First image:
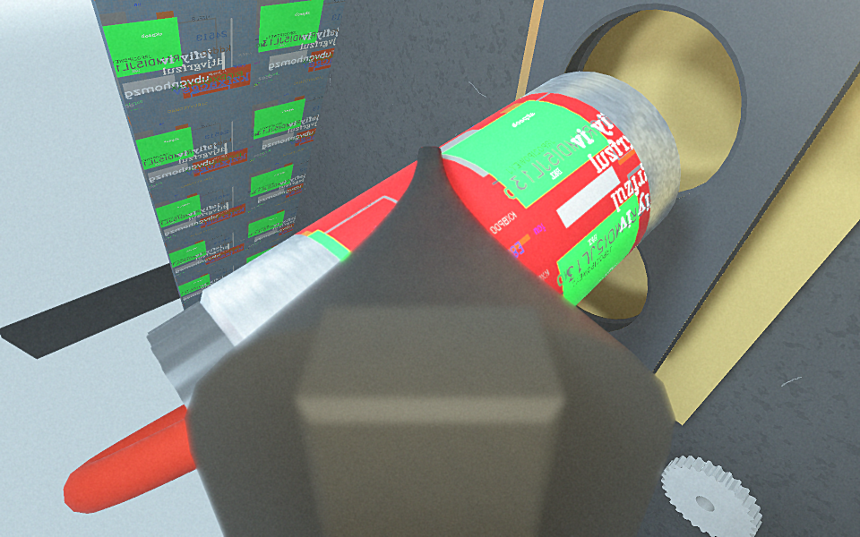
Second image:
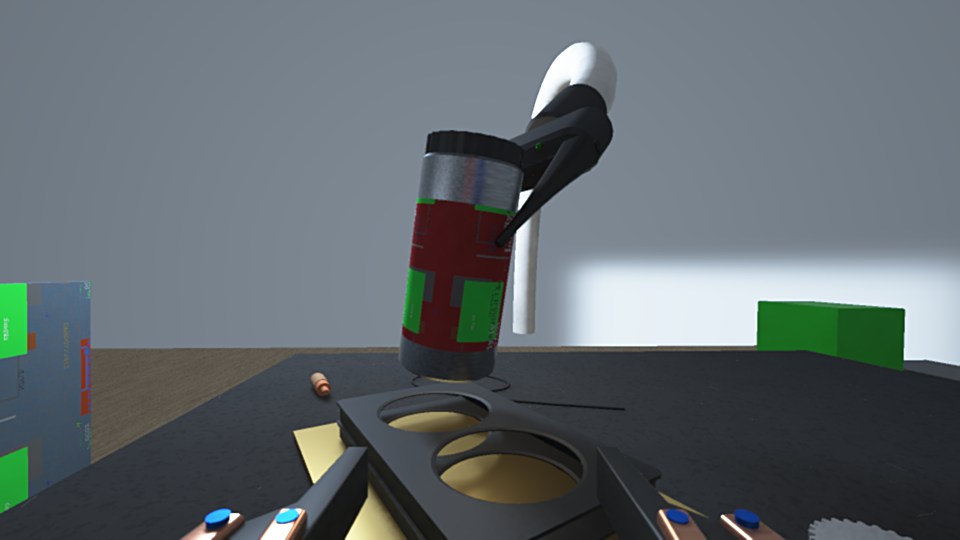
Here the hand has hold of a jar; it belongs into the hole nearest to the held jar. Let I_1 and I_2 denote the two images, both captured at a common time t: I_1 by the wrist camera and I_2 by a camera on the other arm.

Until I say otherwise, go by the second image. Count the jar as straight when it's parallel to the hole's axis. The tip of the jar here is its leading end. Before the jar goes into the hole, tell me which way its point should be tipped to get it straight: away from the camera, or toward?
Toward
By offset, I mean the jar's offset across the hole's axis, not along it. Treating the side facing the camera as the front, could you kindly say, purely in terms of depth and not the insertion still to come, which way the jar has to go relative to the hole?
Toward the back
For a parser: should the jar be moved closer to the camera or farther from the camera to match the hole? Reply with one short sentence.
It should be moved farther from the camera.
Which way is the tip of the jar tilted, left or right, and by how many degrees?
Left, 7 degrees
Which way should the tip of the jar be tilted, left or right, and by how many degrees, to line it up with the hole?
Right, 7 degrees
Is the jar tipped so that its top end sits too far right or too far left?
right
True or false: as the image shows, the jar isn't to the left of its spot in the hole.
True
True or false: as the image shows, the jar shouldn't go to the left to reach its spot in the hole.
False
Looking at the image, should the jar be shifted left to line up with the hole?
Yes
